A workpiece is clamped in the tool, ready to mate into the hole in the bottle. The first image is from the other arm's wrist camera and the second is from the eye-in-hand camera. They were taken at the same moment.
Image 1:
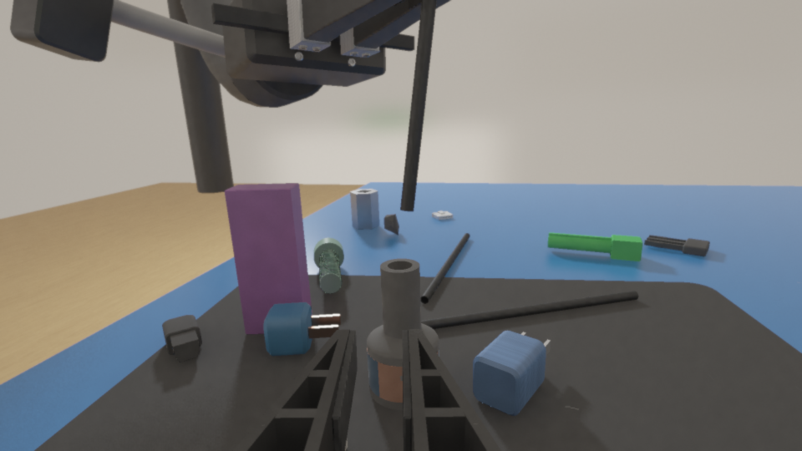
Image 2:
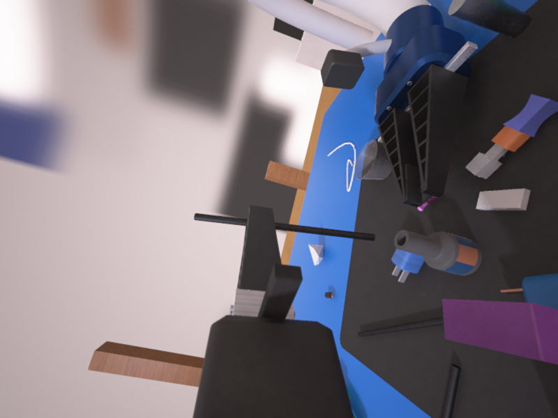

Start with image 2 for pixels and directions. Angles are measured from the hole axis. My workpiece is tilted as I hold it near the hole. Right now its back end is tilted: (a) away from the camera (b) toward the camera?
a
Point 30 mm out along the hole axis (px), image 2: (369,230)
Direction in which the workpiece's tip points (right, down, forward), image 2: [0.99, 0.12, 0.05]
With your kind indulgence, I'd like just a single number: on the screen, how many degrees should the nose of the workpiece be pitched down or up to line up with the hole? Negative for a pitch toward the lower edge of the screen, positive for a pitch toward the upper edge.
-8°
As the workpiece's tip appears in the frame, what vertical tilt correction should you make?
Tip tilted down
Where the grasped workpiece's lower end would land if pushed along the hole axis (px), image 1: (408,262)
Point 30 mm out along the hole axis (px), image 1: (397,198)
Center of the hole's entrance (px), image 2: (401,239)
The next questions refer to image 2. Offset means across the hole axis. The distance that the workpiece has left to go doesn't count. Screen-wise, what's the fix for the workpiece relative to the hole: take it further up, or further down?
Take it further up on the screen.
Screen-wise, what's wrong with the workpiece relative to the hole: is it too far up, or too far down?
It's too far down on the screen.
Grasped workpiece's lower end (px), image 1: (406,210)
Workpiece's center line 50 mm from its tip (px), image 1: (419,90)
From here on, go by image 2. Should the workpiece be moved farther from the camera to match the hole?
No
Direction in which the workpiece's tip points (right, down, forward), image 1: [-0.10, 0.98, 0.17]
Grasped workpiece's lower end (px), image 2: (373,237)
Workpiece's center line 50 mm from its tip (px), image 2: (315,230)
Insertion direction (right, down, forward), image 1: [0.03, 0.96, 0.27]
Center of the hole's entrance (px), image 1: (399,265)
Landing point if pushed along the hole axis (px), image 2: (398,244)
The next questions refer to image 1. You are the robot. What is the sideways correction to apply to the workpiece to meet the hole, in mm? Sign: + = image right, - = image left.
-4 mm
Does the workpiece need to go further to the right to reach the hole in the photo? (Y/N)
N
